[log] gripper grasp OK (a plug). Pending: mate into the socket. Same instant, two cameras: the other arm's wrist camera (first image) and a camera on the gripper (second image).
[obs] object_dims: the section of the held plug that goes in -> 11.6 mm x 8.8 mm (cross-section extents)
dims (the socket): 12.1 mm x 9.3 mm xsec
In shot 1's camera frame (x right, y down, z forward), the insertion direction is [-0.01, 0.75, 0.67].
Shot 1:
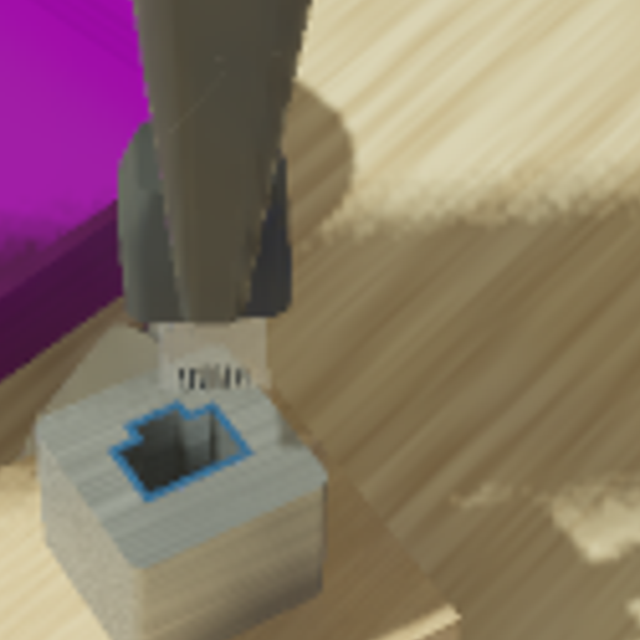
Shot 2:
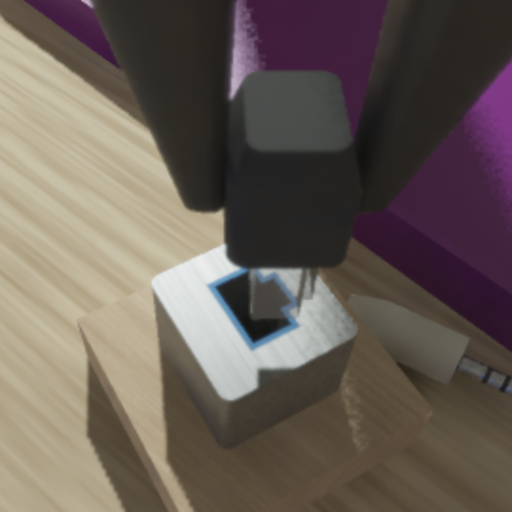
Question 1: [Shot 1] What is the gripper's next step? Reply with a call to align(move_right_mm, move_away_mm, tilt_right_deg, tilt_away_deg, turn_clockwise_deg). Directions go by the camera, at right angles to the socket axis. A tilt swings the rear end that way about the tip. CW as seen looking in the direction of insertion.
align(-3.9, -2.1, 3, 0, -29)
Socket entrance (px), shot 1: [180, 451]
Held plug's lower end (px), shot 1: [214, 369]
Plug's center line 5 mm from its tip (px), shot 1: [212, 338]
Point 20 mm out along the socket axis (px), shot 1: [179, 330]
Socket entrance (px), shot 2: [252, 305]
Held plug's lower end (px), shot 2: [271, 286]
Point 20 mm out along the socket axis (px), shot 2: [259, 228]
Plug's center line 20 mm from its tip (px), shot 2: [284, 189]
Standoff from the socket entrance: 11.4 mm
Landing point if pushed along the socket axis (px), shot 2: [266, 326]
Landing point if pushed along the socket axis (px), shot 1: [214, 436]
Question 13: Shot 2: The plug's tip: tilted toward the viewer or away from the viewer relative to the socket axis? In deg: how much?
2.7° toward
